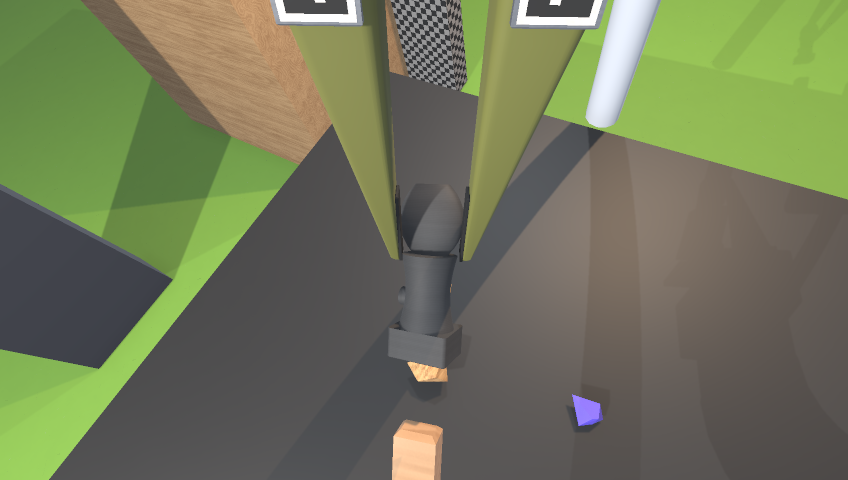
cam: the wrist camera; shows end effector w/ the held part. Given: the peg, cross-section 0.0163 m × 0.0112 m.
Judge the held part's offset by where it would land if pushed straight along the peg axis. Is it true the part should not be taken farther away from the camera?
Yes

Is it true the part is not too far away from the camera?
No

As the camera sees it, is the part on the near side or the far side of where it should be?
the far side

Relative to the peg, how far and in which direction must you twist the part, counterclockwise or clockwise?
Twist it 8° counterclockwise.

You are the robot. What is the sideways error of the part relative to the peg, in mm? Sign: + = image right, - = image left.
+1 mm

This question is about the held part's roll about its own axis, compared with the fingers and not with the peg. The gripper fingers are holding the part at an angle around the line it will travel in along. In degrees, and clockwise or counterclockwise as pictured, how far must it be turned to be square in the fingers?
24 degrees, counterclockwise
